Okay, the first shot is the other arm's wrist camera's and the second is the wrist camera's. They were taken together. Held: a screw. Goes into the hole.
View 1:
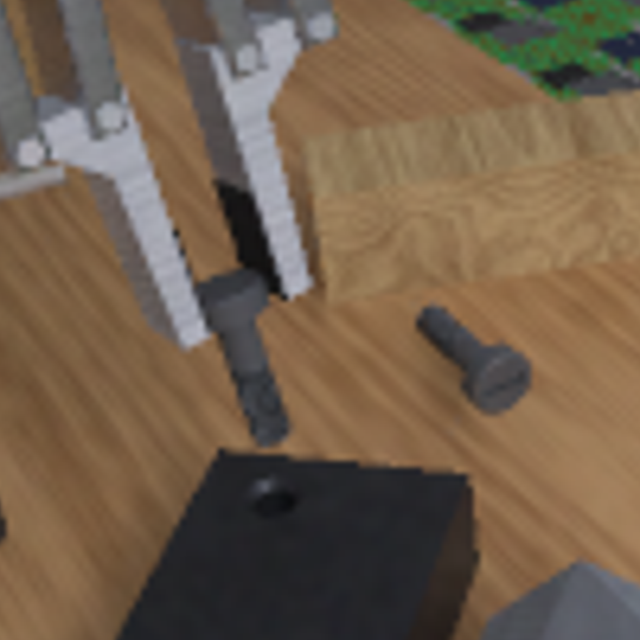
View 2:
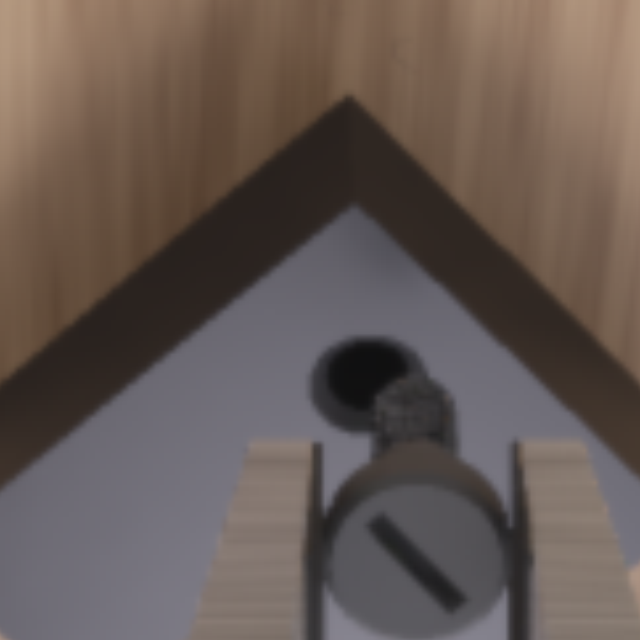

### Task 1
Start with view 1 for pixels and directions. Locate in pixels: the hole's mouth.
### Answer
(272, 496)
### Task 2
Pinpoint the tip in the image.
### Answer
(273, 437)
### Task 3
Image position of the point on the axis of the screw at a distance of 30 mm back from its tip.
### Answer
(226, 297)
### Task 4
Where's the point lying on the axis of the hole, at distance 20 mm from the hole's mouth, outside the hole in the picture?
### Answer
(257, 414)
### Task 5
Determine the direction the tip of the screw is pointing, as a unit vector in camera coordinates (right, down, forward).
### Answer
[0.21, 0.81, 0.54]
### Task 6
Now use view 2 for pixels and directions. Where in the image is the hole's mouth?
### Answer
(369, 385)
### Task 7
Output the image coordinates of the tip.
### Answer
(415, 413)
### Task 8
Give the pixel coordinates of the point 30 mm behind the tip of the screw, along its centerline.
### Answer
(416, 551)
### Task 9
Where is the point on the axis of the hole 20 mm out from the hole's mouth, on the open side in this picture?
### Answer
(376, 510)
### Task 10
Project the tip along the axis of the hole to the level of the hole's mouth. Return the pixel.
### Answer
(409, 352)
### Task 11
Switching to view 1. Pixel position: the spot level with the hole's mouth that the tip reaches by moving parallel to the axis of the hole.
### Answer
(281, 478)
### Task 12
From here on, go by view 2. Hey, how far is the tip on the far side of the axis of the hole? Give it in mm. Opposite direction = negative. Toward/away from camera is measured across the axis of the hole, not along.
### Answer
-3
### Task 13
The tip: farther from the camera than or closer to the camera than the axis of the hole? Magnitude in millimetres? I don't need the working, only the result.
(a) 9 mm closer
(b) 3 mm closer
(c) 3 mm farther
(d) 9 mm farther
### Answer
b
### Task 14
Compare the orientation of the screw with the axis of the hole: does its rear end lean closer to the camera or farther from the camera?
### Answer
Closer
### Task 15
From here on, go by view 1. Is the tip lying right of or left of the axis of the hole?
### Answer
Right
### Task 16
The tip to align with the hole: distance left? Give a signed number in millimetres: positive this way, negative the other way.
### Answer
2
